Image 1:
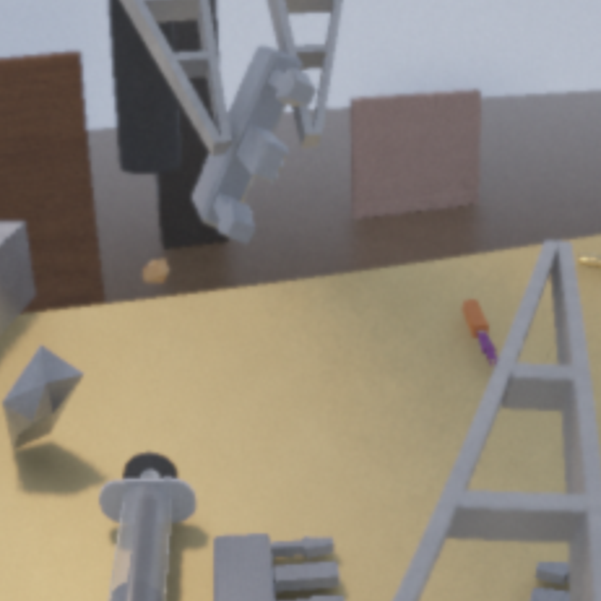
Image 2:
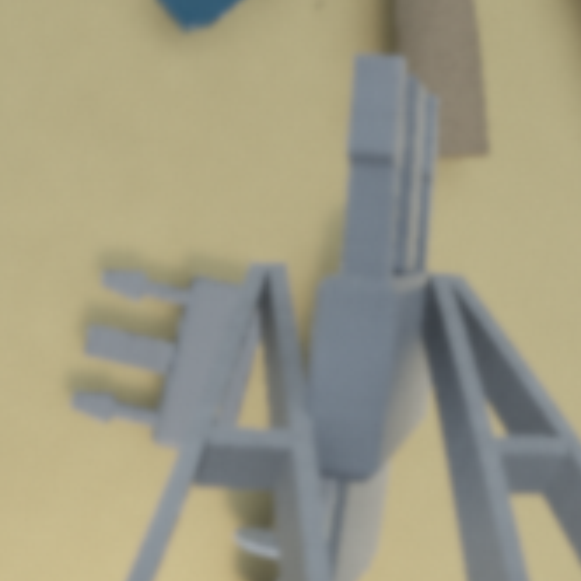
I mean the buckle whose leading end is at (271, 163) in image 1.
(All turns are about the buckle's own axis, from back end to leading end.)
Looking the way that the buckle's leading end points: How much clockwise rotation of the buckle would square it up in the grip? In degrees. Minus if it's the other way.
26.8
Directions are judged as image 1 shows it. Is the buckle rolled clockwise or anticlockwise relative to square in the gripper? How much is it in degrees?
26.8 degrees clockwise
